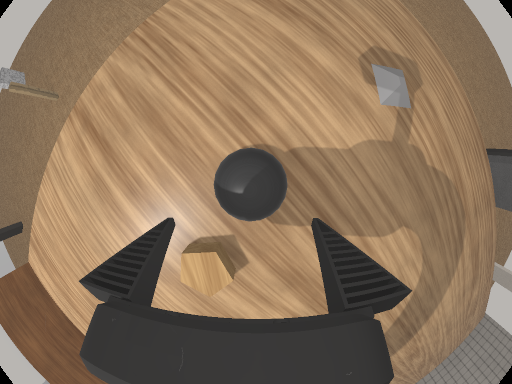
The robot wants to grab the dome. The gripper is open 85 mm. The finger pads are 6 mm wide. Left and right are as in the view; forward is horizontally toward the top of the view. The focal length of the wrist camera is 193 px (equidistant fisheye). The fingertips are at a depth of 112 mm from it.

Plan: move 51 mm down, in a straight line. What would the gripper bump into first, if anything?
The table
